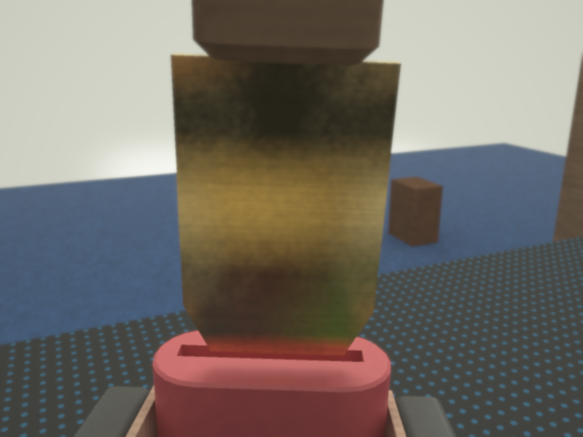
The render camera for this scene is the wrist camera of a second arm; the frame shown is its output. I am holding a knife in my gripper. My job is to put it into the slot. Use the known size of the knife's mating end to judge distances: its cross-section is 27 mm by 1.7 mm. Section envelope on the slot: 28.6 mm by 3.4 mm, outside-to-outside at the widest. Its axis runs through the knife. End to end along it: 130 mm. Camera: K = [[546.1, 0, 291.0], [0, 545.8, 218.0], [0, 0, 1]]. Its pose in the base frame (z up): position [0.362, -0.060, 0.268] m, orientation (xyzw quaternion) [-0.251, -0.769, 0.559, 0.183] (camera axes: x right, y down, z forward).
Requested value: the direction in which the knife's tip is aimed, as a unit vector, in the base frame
[-0.02, -0.09, -1.00]
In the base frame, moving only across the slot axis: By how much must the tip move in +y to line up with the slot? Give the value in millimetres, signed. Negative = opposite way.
-3.3
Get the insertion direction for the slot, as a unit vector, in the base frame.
[0.02, -0.01, -1.00]
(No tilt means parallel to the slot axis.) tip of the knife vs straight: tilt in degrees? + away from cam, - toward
+5°
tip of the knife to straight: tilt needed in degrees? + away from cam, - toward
-5°
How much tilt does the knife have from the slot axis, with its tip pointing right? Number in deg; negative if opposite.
-1
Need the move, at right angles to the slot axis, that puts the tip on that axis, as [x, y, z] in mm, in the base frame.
[-1.1, -3.3, 0.0]
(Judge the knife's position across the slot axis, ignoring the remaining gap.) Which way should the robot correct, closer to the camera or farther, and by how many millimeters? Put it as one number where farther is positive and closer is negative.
+3.3 mm
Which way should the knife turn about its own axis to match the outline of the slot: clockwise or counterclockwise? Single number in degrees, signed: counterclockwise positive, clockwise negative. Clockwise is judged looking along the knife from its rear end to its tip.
-1
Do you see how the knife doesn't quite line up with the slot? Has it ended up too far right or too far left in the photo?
It's ended up too far right.
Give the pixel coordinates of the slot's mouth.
[270, 353]
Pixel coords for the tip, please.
[277, 351]
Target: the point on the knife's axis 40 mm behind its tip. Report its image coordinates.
[285, 76]
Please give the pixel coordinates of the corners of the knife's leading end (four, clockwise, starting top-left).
[211, 347], [343, 352], [343, 355], [210, 351]
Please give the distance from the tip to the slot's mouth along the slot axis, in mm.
2.3 mm
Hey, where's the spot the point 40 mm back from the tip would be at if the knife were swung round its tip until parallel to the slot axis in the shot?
[281, 73]
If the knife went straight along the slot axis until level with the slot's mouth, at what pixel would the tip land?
[276, 365]
